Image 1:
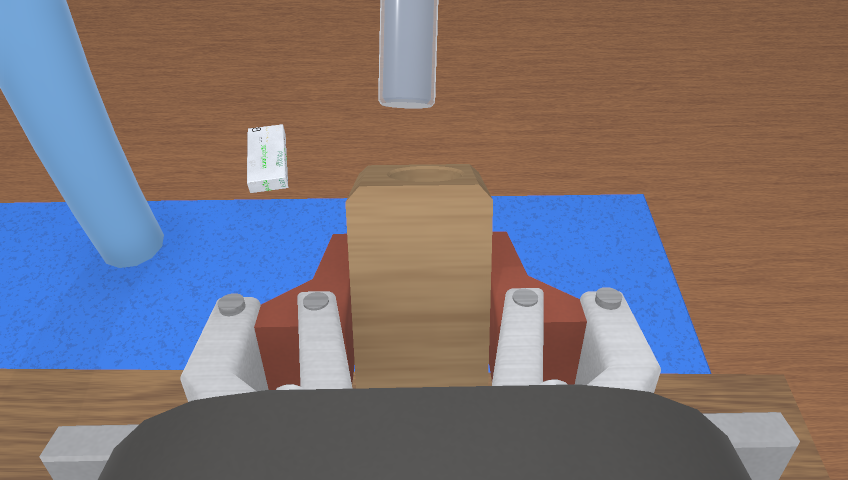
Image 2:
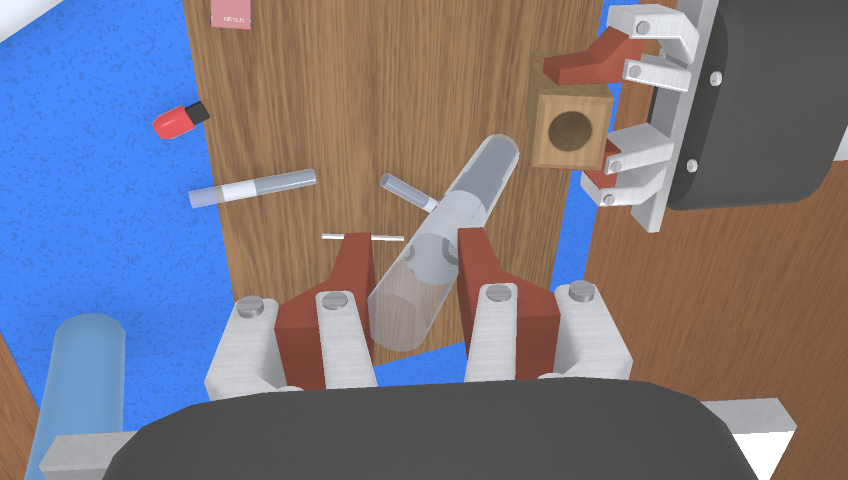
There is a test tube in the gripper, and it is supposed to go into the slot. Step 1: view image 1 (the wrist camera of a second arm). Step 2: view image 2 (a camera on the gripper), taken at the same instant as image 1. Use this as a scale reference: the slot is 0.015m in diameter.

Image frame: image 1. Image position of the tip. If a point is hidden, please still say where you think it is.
(406, 105)
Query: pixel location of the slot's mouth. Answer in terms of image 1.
(425, 173)
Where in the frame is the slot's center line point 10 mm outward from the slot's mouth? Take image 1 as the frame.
(425, 124)
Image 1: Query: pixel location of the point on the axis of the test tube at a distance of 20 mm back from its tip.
(408, 19)
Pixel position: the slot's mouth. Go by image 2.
(570, 132)
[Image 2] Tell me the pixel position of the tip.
(500, 152)
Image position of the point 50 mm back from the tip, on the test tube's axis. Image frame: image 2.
(461, 213)
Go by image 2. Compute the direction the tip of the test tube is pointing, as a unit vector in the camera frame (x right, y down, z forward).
[0.31, -0.45, 0.83]
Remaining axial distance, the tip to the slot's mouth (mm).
11.6 mm
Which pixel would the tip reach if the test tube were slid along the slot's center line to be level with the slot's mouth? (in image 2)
(500, 139)
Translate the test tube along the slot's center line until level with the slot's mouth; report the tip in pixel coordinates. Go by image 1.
(407, 153)
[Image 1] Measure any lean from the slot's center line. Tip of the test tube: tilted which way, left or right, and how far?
3° to the left
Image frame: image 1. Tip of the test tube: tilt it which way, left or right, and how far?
3° to the right
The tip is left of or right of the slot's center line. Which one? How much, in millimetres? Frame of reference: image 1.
left, 4.0 mm
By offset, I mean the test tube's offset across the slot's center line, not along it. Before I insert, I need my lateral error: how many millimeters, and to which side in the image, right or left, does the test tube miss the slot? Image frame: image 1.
4.0 mm, left
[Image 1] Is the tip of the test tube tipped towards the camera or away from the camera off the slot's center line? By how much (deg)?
towards, 12°
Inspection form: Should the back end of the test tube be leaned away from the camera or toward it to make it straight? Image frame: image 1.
The back end should be leaned 12° toward the camera.
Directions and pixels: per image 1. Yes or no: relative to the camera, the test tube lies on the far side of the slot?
Yes
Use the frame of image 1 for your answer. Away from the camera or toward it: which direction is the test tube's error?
Away from the camera.
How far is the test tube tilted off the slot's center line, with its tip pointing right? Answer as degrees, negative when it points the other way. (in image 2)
11
